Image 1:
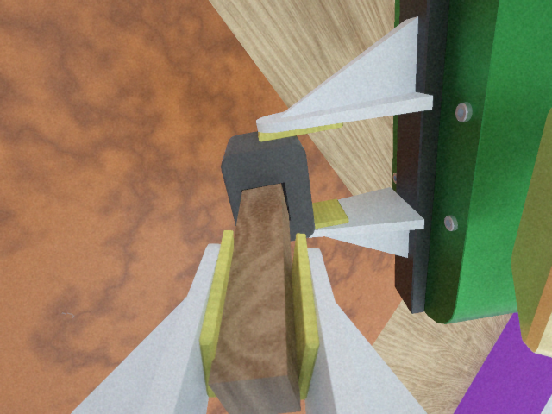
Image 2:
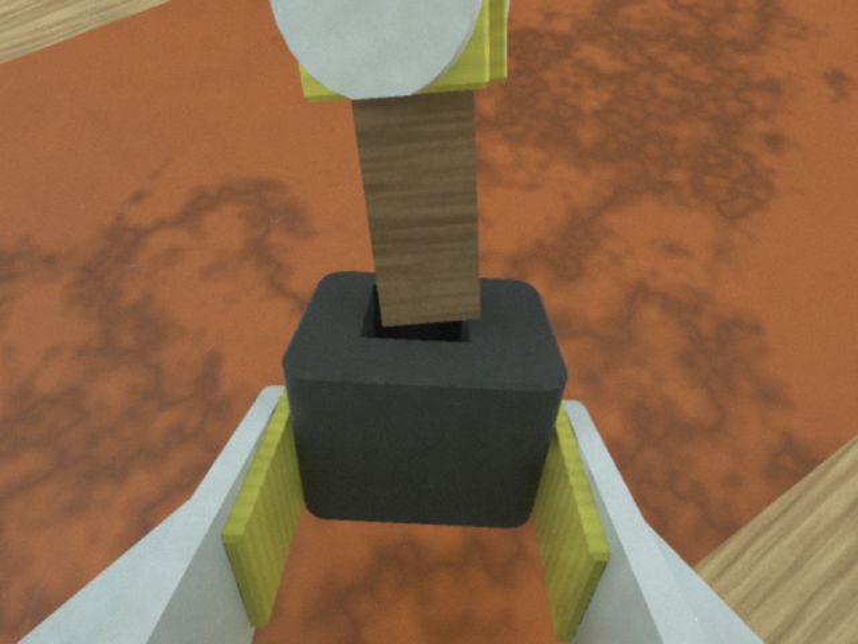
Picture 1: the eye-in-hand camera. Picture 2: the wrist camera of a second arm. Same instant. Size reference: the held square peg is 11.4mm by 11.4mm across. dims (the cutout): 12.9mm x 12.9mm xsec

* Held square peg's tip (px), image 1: [266, 203]
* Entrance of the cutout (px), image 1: [266, 205]
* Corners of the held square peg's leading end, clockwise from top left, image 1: [242, 190], [281, 183], [288, 215], [252, 221]
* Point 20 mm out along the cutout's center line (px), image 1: [270, 241]
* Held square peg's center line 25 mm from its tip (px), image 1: [263, 264]
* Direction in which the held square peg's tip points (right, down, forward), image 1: [0.00, -0.56, 0.83]
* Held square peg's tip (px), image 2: [430, 301]
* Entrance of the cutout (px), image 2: [417, 311]
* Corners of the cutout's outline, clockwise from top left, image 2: [373, 284], [465, 289], [470, 342], [359, 337]
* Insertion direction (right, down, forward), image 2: [-0.04, 0.84, 0.54]
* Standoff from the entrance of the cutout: 1.5 mm
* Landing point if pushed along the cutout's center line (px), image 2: [429, 311]
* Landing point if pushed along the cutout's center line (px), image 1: [266, 201]
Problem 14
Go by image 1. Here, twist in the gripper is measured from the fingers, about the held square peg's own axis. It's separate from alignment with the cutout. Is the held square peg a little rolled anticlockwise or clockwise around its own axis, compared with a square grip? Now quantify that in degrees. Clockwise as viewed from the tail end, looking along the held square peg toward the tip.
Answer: 16° anticlockwise
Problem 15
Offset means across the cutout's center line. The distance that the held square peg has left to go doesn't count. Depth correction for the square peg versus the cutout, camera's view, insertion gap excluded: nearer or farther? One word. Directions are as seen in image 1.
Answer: farther
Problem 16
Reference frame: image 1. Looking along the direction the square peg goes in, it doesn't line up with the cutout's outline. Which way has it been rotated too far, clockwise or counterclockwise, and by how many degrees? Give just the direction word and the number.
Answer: counterclockwise 3
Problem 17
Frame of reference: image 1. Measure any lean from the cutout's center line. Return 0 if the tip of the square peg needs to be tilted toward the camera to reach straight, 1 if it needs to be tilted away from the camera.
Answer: 1
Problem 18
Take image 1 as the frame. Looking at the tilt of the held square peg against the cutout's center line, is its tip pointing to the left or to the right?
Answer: Right
